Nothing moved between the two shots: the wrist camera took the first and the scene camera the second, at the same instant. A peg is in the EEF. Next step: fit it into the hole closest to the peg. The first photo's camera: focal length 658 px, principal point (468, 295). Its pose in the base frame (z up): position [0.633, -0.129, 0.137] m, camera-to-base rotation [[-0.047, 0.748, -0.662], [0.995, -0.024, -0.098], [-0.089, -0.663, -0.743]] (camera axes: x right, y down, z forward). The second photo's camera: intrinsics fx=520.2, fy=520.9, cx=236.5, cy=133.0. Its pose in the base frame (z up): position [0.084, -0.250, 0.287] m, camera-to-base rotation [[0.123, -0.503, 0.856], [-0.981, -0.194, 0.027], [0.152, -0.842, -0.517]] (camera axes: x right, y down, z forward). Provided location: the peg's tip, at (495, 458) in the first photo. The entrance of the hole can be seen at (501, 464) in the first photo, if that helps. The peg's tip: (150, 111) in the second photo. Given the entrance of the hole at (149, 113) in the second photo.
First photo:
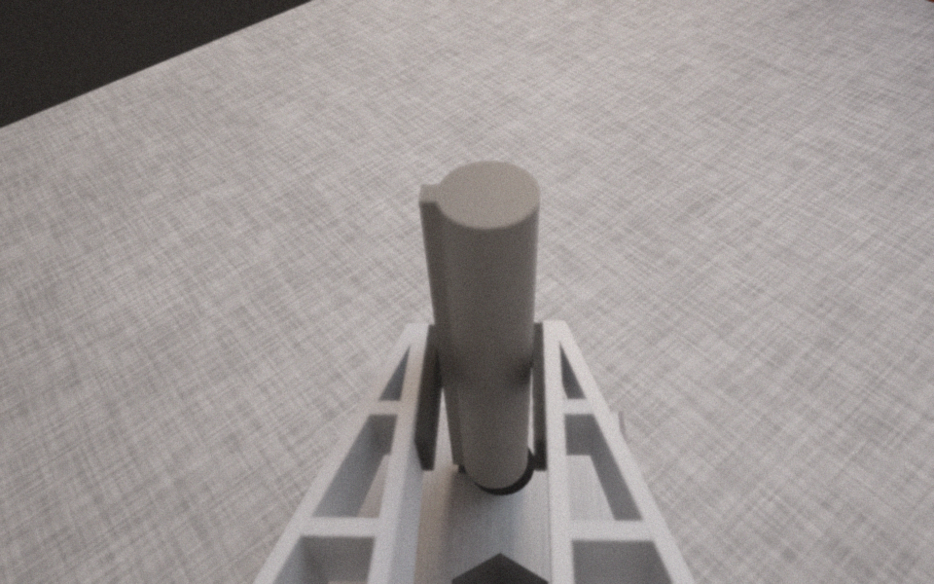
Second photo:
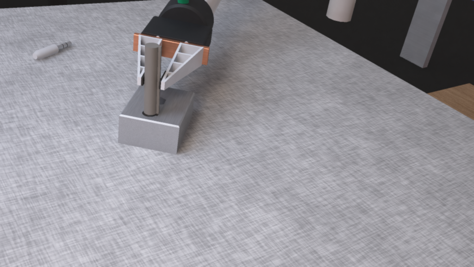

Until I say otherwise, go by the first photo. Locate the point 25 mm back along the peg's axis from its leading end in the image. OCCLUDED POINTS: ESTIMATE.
(493, 397)
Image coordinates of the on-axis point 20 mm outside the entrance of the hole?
(496, 417)
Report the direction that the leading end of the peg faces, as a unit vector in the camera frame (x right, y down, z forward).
[0.04, 0.66, 0.75]
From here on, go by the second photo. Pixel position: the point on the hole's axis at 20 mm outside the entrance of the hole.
(150, 96)
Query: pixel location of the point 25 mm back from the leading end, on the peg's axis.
(151, 90)
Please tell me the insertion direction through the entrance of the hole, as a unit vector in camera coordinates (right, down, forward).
[-0.15, 0.84, 0.52]
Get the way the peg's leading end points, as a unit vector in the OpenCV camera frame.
[-0.11, 0.85, 0.51]
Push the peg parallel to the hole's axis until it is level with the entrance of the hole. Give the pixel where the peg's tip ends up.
(150, 113)
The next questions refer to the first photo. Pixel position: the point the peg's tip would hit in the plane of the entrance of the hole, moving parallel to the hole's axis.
(495, 463)
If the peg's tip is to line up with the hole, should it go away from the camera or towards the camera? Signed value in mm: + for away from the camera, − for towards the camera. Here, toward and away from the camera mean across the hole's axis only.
-0.4
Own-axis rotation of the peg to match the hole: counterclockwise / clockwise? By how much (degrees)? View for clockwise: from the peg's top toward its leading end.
0.2° counterclockwise
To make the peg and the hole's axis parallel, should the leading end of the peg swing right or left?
right
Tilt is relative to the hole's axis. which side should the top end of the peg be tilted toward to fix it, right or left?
left
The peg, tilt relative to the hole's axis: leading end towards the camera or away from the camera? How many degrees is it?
0.4° away
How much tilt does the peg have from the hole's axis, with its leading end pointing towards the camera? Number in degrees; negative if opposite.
-0.4
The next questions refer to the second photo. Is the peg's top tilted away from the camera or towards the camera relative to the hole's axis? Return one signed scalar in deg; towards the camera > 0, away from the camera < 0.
-0.7
